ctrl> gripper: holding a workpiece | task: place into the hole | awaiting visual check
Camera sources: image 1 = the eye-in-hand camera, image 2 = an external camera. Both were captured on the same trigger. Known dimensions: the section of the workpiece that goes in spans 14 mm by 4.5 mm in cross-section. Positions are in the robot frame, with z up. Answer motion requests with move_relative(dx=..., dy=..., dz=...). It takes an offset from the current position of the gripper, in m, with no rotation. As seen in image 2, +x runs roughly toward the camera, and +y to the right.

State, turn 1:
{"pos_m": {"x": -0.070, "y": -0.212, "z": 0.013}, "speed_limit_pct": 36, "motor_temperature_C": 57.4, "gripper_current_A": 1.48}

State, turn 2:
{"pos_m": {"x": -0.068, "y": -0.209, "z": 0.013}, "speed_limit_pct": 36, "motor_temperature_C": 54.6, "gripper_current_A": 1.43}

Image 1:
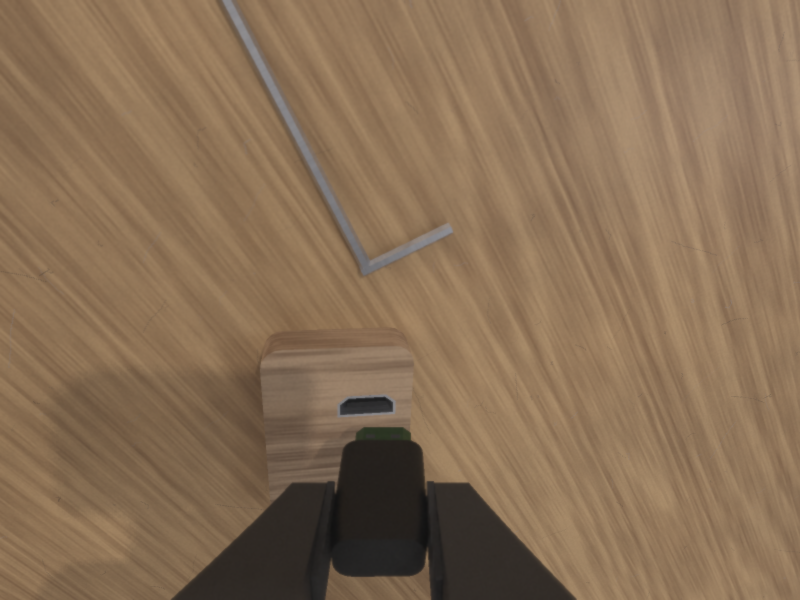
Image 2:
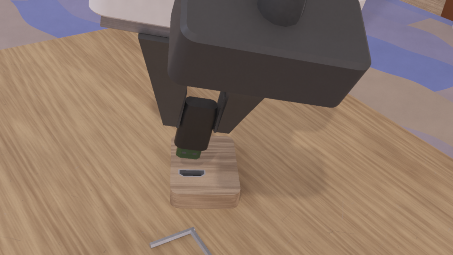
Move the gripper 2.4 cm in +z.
move_relative(dx=0.000, dy=0.000, dz=0.024)
